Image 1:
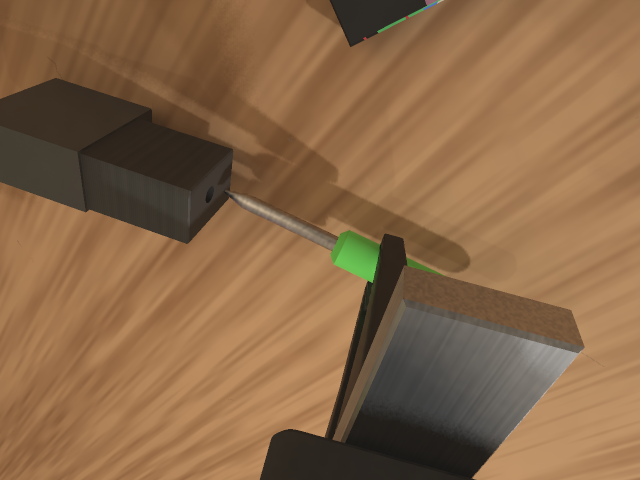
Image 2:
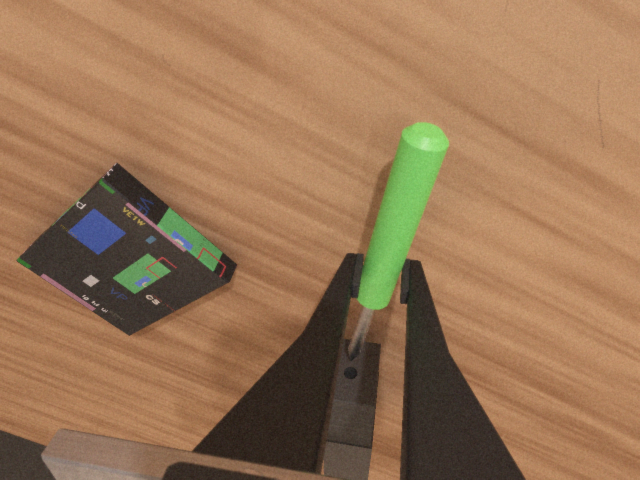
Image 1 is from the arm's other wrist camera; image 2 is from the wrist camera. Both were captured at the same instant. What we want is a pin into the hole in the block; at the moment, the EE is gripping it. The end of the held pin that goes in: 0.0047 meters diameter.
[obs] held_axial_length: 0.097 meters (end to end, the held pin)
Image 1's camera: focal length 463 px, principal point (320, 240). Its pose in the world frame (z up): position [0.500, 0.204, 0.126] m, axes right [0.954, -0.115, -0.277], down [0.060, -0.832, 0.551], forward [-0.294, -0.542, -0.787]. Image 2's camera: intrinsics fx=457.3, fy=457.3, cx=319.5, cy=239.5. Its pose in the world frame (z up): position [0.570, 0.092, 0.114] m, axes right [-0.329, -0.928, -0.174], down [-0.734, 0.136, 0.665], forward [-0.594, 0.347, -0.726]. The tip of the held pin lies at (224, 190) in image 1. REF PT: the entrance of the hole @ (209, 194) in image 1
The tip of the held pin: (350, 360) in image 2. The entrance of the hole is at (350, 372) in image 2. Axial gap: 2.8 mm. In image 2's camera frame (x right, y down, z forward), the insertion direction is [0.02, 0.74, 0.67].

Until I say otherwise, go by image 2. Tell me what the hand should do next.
Tilt the pin's rear end 9° left, pivoting on its tip. Move the pin 3 mm to the near side. Then slide it straight in.
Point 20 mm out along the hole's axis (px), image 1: (274, 216)
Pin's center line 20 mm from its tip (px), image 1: (285, 220)
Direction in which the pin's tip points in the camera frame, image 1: [-0.90, -0.43, 0.01]
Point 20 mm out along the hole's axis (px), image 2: (352, 341)
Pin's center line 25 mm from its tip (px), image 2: (364, 320)
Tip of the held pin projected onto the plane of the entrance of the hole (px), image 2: (350, 364)
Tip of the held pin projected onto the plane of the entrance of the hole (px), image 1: (215, 187)
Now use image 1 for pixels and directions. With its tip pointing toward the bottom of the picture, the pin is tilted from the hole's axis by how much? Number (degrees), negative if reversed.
-7
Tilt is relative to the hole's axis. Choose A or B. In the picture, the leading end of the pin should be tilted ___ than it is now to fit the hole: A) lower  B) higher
A
